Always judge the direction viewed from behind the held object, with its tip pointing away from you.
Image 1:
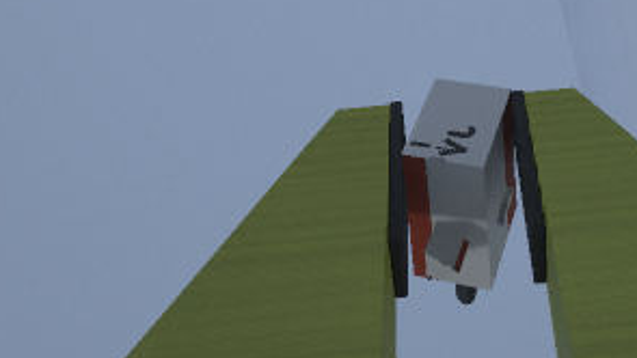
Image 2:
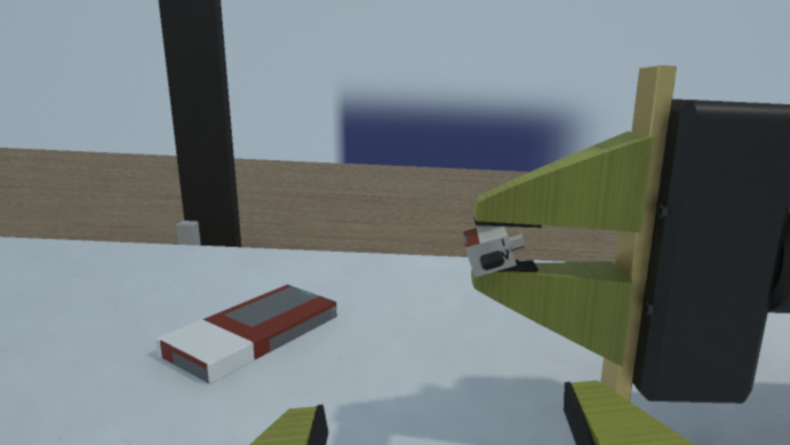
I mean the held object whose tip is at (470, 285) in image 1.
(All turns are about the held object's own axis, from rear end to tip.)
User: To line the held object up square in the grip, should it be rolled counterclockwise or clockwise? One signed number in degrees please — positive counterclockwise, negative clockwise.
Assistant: 19

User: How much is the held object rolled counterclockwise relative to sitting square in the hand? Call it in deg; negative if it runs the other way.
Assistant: -19

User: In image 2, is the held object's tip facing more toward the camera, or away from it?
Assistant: toward
